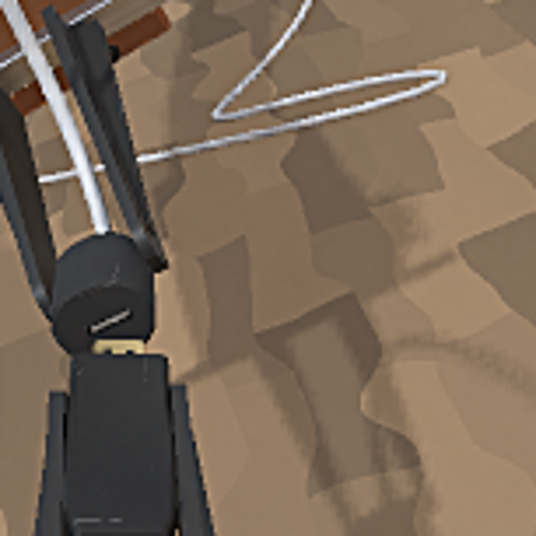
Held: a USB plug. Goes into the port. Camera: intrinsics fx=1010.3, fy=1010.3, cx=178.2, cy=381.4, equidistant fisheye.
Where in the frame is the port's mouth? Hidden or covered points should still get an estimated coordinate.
[110, 324]

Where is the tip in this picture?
[119, 345]

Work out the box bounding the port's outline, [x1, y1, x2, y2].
[87, 310, 133, 338]

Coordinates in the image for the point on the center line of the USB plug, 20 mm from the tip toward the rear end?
[119, 425]

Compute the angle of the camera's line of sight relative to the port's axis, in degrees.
33

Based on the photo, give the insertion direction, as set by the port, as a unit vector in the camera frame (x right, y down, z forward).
[-0.06, -0.60, 0.80]

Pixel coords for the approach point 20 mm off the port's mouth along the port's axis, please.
[110, 396]

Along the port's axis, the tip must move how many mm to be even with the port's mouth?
8 mm

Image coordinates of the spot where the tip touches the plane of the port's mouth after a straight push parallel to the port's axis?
[118, 317]

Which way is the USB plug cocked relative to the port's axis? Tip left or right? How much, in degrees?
0°

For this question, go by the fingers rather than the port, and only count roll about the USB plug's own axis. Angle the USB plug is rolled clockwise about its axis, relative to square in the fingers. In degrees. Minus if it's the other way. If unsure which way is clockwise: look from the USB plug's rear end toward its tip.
4

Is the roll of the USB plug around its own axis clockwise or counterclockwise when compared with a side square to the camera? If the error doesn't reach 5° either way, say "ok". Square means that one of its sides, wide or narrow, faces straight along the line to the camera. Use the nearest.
ok

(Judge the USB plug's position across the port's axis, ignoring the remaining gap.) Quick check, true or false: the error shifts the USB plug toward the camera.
True

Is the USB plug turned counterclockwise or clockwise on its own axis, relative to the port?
Clockwise

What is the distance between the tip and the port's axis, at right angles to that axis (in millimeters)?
2
